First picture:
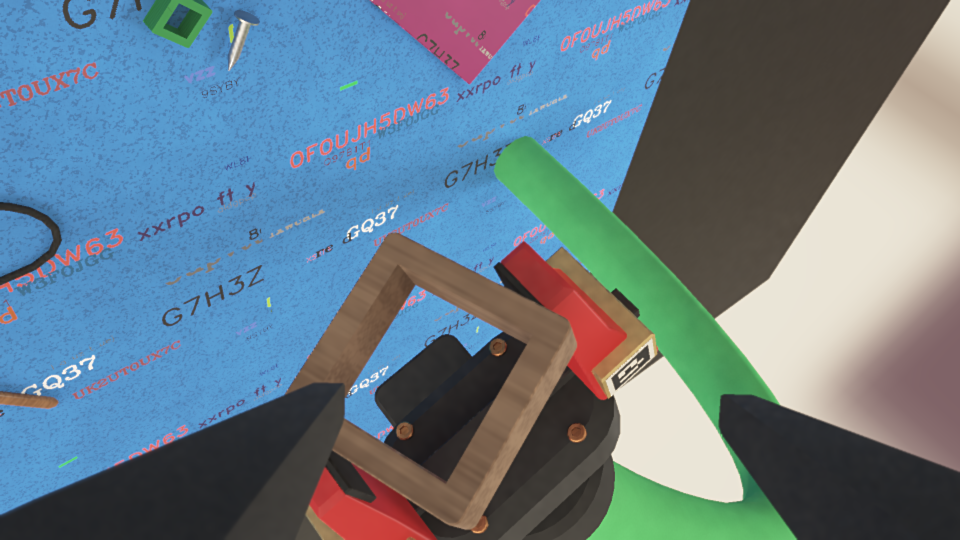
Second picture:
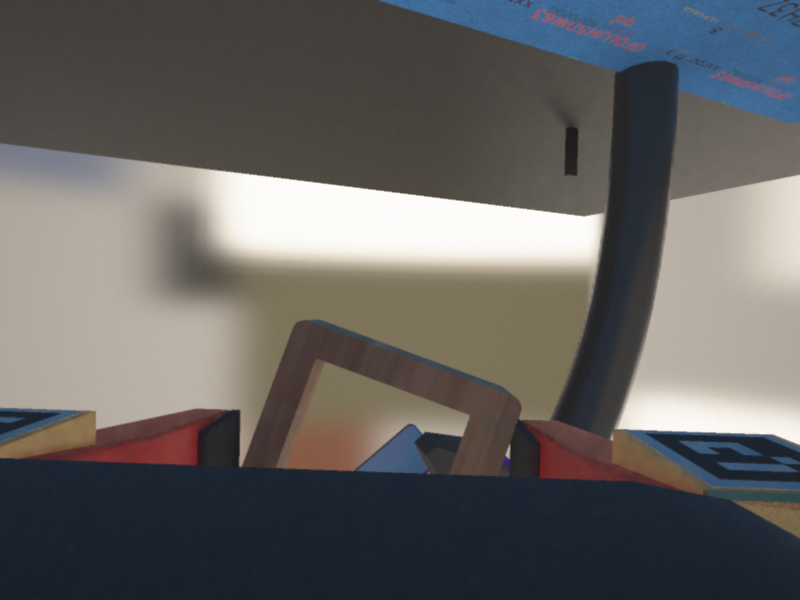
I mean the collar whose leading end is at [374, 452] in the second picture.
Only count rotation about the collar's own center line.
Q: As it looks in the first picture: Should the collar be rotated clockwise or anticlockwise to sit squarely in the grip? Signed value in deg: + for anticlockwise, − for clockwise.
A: -18
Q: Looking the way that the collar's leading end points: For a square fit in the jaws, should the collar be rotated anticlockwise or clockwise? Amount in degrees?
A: 18° anticlockwise
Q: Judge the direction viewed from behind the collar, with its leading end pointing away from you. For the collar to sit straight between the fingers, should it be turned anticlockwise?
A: yes
